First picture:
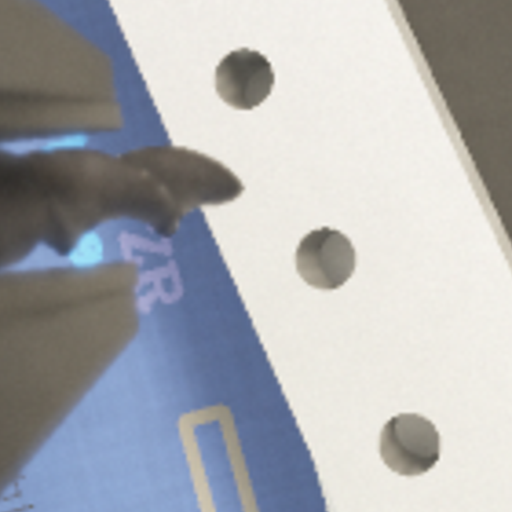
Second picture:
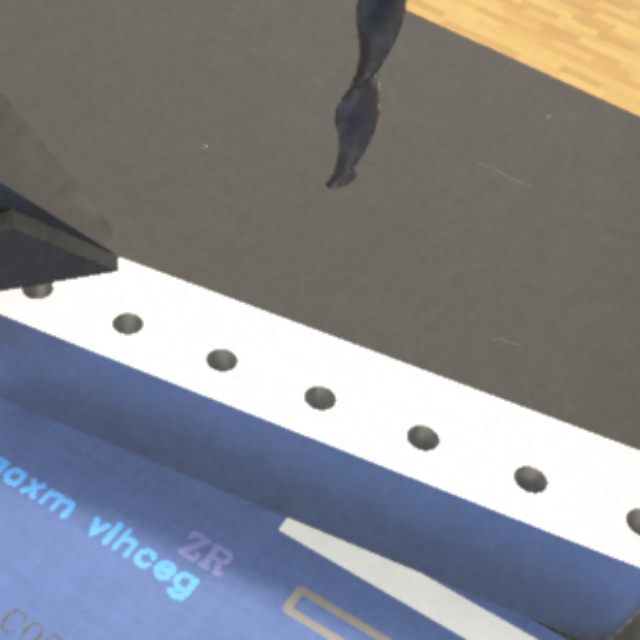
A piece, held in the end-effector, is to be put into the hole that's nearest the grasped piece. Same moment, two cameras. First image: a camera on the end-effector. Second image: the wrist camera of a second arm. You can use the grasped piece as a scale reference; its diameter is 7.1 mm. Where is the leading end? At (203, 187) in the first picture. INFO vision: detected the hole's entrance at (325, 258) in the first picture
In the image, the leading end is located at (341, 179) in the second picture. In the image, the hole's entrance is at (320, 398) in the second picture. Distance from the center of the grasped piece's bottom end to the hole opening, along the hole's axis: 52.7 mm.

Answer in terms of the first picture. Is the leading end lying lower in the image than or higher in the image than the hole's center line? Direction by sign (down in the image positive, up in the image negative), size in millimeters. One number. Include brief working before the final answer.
Leading end at (203, 187), hole at (325, 258)
Gap along the axis ≈ 52.7 mm
Pushed straight in, it lands at (321, 207)
Its miss has a component of 51.7 px up in the image
Scale that way ≈ 8.34 px/mm
Offset = 51.7 / 8.34 = 6.2 mm
So: -6.2
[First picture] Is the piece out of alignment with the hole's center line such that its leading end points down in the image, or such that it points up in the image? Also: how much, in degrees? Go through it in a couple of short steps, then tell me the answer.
Leading end at (203, 187)
30 mm back along its center line: (41, 203)
If it were straight, that would be at (74, 165)
The difference has a component of 37.6 px down in the image
At about 16.09 px/mm, that's 37.6 / 16.09 = 2.3 mm
Its tail end leans asin(2.3 / 30) = 4° that way, so its leading end points up in the image
So: Up, 4 degrees
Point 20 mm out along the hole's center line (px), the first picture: (291, 259)
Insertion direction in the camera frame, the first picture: [0.20, 0.02, 0.98]
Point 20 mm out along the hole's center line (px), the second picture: (336, 333)
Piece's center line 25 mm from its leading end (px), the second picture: (372, 47)
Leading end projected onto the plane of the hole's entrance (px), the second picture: (299, 382)
